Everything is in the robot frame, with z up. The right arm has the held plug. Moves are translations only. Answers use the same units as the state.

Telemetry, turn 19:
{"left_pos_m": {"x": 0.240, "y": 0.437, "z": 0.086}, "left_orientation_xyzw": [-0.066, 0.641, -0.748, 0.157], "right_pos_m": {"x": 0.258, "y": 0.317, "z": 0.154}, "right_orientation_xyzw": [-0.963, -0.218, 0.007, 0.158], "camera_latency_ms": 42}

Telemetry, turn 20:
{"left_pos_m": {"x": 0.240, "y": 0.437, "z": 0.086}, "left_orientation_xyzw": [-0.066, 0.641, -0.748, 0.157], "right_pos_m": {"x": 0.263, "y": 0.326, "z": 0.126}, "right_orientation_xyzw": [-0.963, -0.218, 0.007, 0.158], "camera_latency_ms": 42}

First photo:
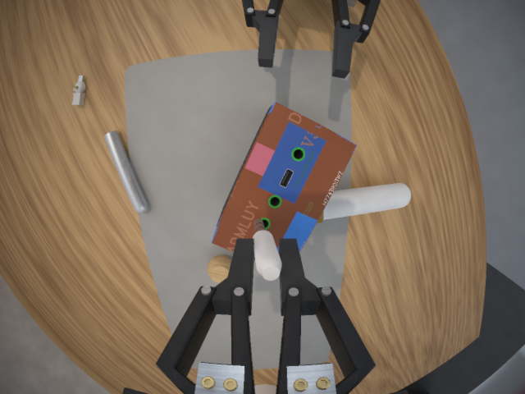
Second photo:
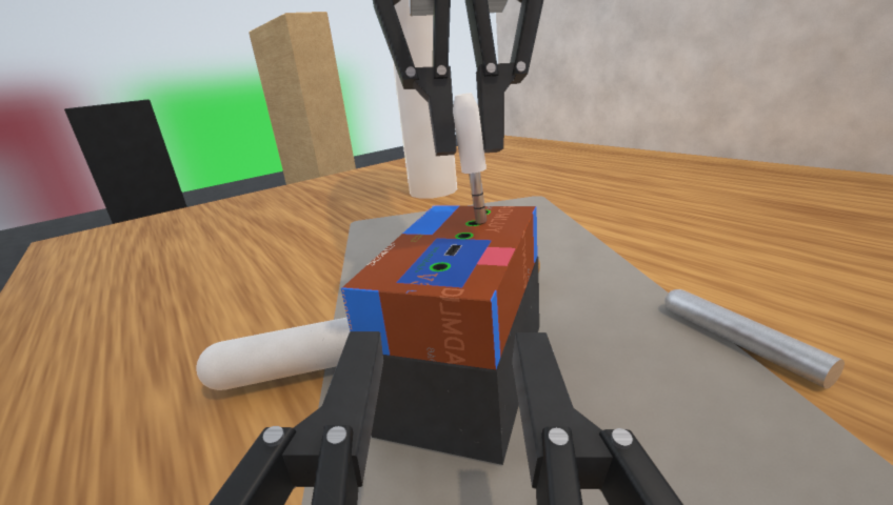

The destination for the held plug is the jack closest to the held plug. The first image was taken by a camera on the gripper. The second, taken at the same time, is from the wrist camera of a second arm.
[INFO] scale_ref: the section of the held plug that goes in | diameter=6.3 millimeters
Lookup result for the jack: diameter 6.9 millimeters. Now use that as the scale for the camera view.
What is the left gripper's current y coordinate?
0.437 m
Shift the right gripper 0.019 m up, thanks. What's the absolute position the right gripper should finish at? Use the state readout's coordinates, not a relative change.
{"x": 0.263, "y": 0.326, "z": 0.145}
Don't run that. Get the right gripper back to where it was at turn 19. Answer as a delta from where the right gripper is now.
{"x": -0.005, "y": -0.009, "z": 0.028}
